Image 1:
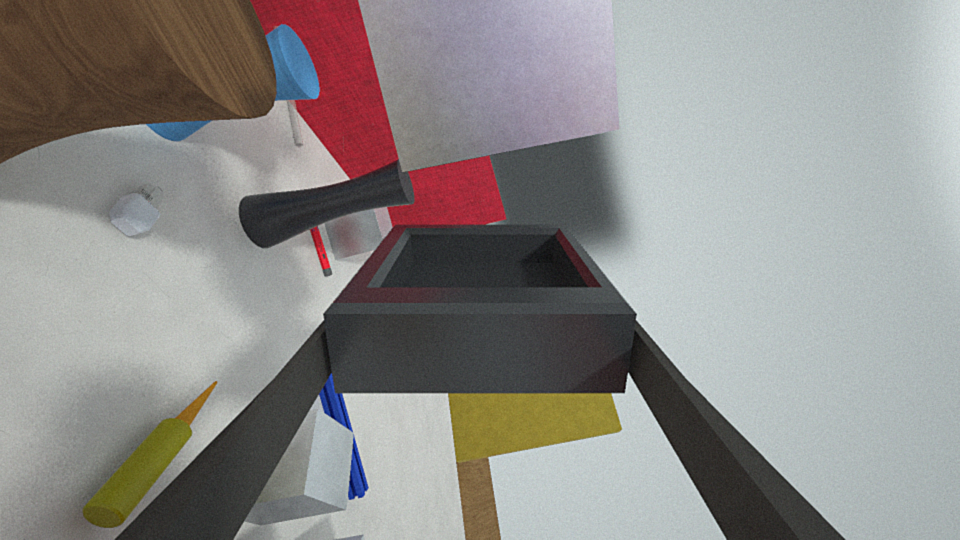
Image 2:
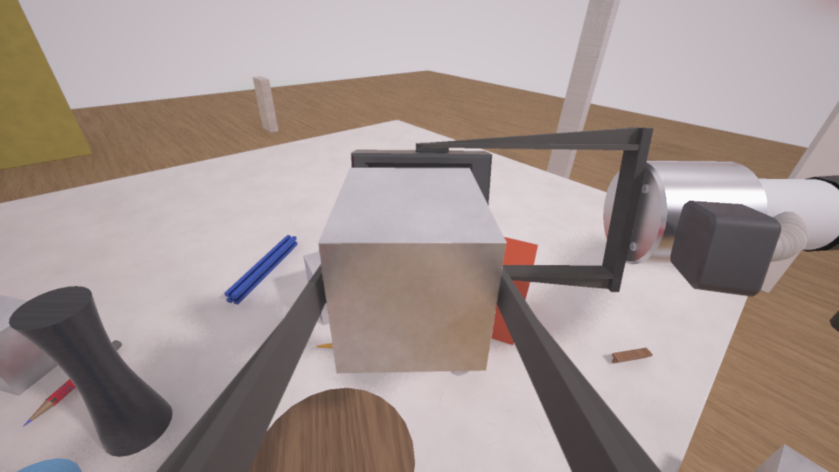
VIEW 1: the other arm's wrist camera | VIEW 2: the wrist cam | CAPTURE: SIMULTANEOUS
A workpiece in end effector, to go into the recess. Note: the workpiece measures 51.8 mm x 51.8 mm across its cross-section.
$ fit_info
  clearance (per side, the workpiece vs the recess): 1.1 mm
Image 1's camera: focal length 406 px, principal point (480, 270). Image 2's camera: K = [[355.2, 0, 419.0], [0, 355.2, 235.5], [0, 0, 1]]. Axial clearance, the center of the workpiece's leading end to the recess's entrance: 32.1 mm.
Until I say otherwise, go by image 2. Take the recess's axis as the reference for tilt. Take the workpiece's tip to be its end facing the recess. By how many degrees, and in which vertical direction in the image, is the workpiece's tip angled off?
11° up
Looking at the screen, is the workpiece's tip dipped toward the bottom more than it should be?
No
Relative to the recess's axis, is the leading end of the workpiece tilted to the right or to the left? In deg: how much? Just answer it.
1 degree left
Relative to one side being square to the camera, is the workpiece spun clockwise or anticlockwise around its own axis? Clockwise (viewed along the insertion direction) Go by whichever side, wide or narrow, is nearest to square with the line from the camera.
clockwise
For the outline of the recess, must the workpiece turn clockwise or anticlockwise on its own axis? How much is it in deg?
0 degrees
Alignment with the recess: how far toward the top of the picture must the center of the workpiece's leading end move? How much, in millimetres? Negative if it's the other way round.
-5.8
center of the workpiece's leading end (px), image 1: (503, 143)
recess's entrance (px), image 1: (483, 251)
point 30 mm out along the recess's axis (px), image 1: (483, 151)
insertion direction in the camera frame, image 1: [0.00, 0.94, 0.35]
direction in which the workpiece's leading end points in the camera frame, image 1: [0.19, 0.91, 0.36]
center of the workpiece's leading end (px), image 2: (409, 221)
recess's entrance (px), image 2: (417, 215)
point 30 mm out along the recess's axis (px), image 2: (418, 231)
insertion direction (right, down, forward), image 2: [-0.02, -0.31, 0.95]
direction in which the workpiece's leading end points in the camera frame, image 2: [-0.04, -0.49, 0.87]
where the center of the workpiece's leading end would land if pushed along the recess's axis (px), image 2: (410, 205)
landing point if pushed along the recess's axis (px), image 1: (501, 247)
